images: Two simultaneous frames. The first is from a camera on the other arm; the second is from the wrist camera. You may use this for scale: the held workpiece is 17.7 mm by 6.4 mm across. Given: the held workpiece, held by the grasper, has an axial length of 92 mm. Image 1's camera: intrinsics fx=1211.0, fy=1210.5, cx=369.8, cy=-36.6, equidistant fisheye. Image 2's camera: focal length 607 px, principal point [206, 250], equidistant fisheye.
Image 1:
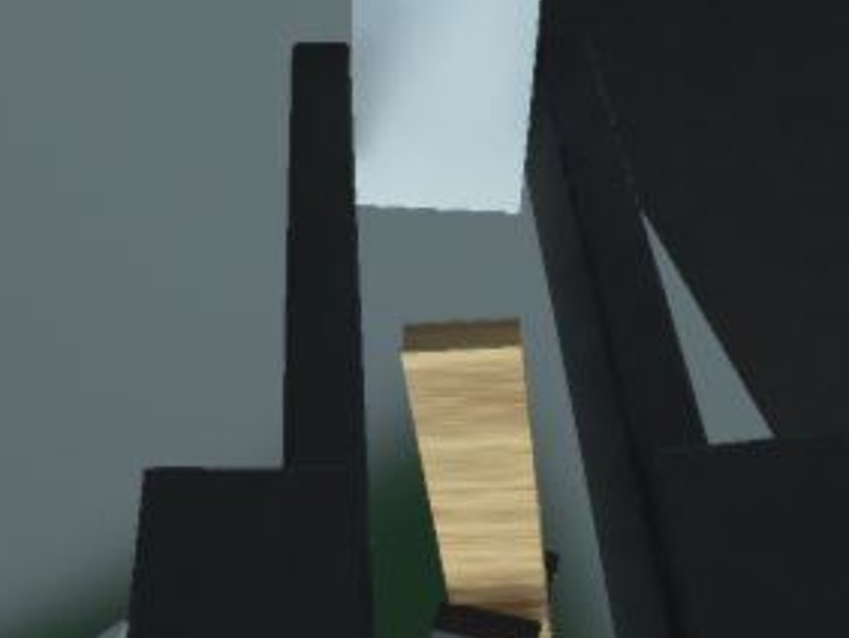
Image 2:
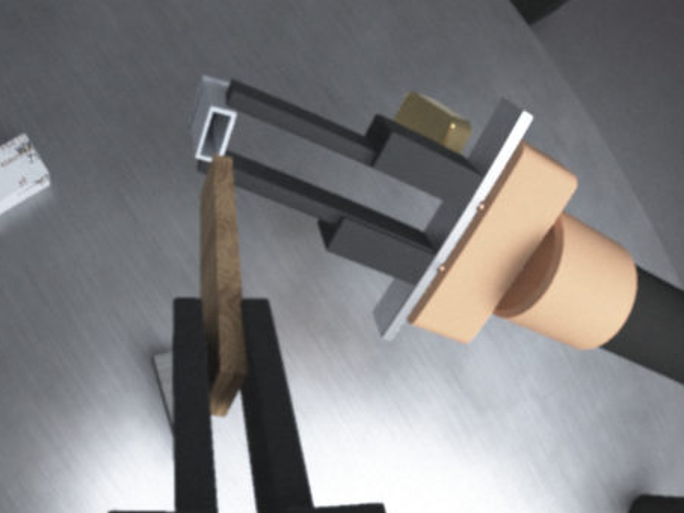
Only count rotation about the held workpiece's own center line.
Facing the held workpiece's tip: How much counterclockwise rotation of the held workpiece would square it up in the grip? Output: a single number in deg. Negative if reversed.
-12
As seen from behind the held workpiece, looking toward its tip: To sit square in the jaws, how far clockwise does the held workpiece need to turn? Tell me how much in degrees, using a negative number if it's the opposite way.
-12
